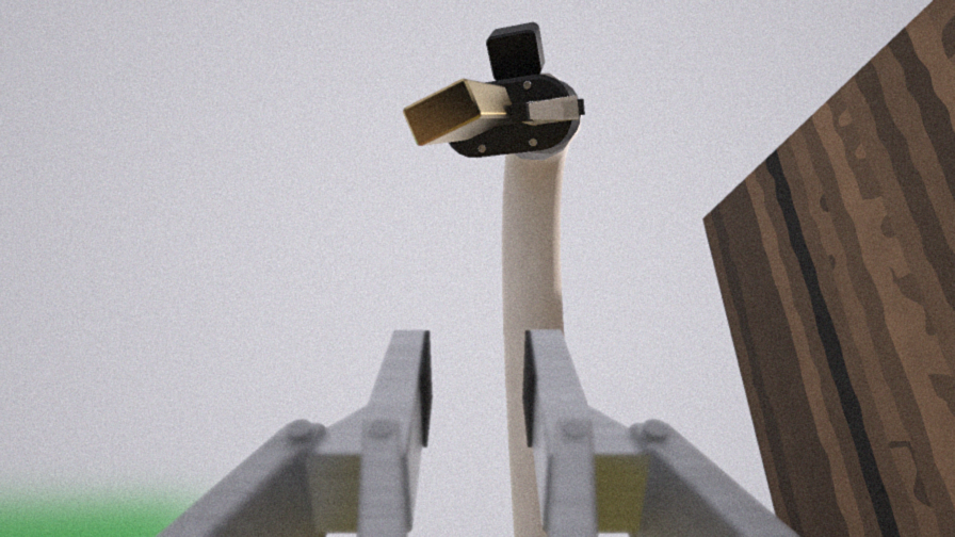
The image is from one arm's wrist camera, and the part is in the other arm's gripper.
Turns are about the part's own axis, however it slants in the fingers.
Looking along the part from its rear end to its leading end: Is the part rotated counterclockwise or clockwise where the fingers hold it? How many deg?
clockwise, 17°
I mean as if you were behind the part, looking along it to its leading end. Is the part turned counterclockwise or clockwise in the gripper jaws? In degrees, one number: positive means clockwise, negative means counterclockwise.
+17
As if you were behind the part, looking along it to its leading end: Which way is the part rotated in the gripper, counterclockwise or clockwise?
clockwise
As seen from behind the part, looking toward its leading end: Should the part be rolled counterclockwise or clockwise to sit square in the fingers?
counterclockwise
